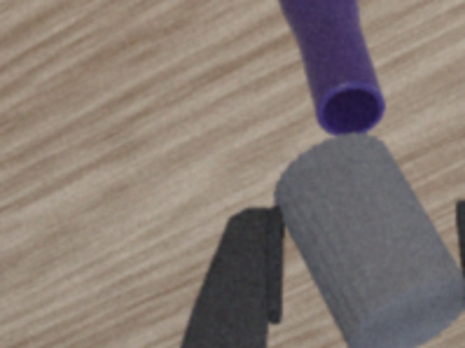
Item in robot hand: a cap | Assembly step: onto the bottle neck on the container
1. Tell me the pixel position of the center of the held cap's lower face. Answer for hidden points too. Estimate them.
(332, 178)
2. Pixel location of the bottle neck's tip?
(351, 111)
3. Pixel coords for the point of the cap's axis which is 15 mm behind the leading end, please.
(375, 255)
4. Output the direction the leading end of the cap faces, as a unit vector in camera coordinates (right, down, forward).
[-0.44, -0.80, 0.40]
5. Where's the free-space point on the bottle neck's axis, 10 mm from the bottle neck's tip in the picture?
(363, 152)
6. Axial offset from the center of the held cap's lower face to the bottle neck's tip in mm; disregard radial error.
20.2 mm
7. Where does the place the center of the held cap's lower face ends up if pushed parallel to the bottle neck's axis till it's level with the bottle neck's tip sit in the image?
(309, 91)
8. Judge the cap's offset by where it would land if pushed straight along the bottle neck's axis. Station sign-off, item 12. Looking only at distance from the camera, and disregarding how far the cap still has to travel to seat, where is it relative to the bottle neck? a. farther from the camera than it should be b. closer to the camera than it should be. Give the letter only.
b
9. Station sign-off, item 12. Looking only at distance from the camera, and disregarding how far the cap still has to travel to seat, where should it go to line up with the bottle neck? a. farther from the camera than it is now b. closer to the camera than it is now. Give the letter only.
a
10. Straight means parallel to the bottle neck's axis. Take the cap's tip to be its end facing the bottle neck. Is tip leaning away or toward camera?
toward
